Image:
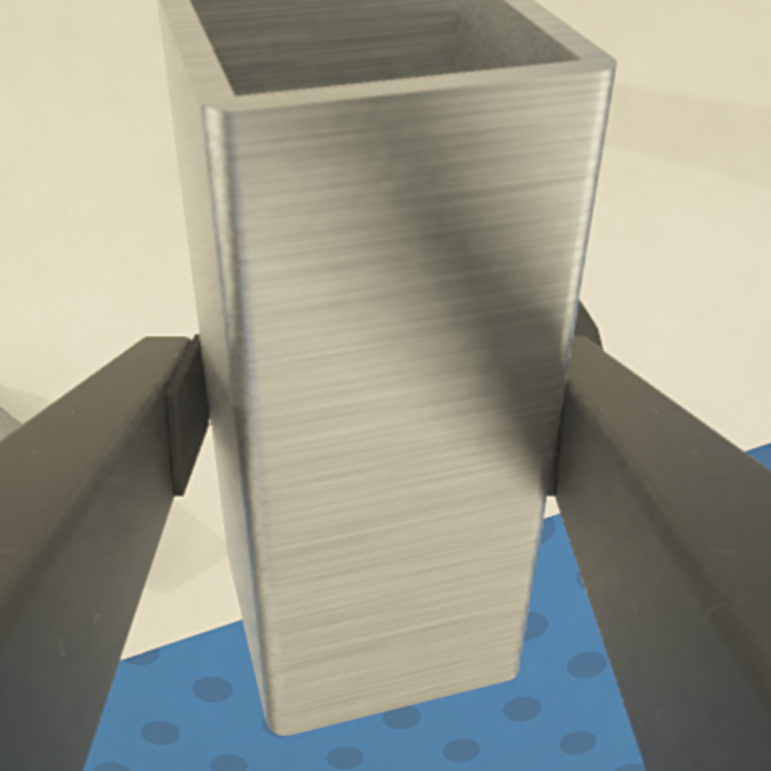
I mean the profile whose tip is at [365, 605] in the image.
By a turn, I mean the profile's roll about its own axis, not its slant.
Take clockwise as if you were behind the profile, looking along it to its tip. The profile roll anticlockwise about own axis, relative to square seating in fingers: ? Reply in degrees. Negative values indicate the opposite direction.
+16
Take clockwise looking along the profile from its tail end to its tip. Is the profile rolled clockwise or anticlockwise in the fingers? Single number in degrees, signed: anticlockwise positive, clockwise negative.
+16
